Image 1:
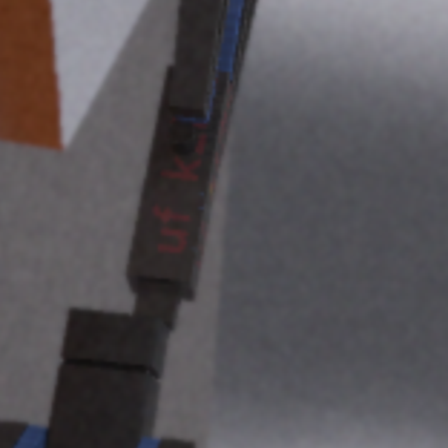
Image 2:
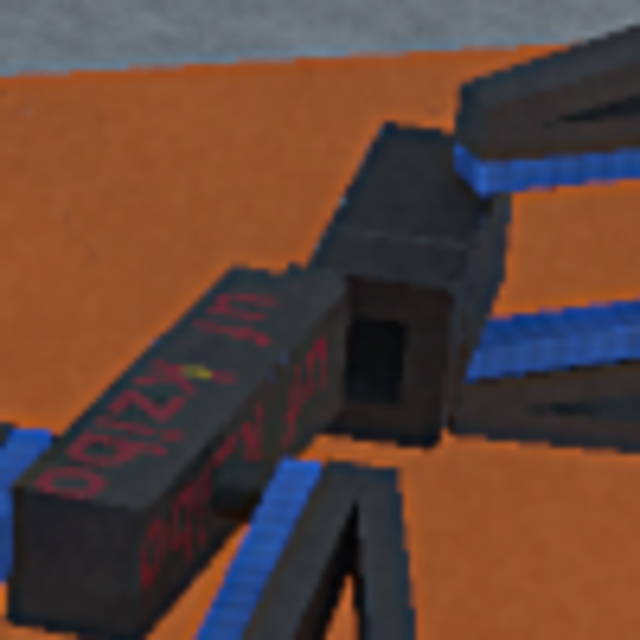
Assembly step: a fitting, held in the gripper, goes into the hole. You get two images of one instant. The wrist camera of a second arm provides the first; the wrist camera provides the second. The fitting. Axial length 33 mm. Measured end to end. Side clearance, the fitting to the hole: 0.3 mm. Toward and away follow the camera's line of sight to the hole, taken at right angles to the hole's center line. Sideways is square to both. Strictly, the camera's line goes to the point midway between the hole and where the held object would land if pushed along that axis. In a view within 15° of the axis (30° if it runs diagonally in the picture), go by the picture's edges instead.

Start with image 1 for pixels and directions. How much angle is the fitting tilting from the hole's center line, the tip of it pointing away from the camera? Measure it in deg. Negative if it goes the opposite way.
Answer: -8

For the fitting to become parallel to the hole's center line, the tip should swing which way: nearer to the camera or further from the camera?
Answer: Further

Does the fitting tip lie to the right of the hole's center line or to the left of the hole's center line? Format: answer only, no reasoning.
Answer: Right

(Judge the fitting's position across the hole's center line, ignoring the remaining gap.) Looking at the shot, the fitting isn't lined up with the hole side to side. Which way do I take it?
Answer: Left

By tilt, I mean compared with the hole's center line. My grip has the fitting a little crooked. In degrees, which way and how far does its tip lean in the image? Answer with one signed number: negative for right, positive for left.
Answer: 2°

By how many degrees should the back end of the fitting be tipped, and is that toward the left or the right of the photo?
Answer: 2°, toward the left.

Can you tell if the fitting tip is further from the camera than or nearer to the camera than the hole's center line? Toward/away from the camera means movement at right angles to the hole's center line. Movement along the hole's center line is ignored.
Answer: Further

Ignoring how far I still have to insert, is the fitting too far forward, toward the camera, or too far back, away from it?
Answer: It's too far back.
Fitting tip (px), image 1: (153, 325)
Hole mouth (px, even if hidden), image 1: (120, 319)
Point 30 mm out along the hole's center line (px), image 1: (161, 78)
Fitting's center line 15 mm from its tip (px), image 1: (175, 209)
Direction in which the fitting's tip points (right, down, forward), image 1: [-0.08, 0.92, -0.39]
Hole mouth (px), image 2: (369, 360)
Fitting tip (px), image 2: (317, 304)
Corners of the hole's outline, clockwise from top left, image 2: (339, 313), (407, 322), (399, 407), (331, 398)
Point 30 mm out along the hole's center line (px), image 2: (249, 619)
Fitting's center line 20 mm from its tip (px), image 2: (179, 453)
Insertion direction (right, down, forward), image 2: [0.00, -0.31, 0.95]
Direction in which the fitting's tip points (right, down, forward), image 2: [0.15, -0.29, 0.95]
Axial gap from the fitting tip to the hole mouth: 0.4 mm
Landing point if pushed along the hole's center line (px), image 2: (318, 301)
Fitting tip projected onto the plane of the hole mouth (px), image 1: (152, 328)
